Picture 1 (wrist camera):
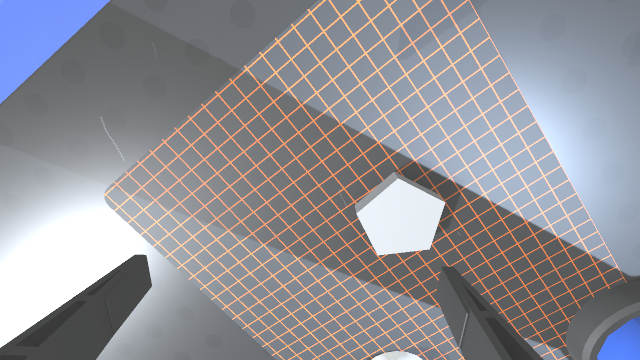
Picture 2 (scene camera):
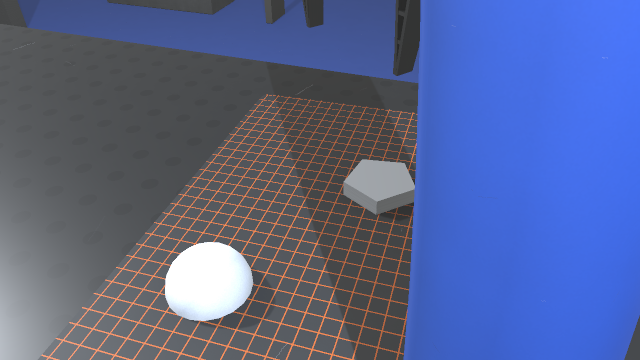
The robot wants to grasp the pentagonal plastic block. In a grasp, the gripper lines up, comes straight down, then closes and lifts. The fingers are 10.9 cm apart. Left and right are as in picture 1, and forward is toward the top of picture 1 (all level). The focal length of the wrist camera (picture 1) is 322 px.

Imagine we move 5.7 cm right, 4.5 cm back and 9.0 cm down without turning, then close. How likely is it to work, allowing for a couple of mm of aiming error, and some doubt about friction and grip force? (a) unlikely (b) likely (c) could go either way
c
